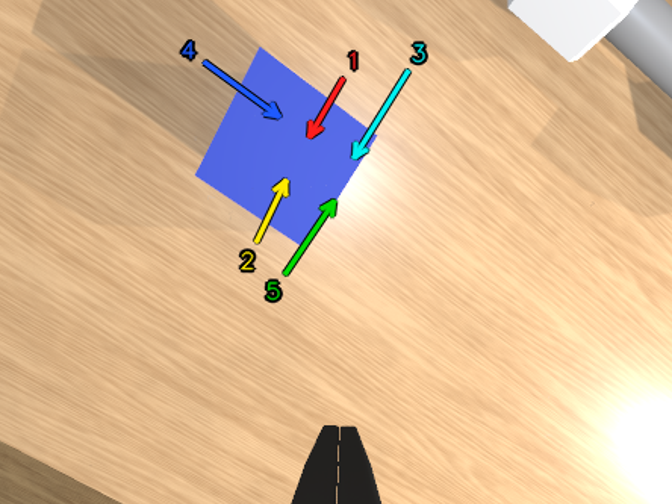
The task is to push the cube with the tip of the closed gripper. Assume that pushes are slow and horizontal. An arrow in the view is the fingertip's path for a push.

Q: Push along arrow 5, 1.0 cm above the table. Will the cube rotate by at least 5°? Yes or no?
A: Yes
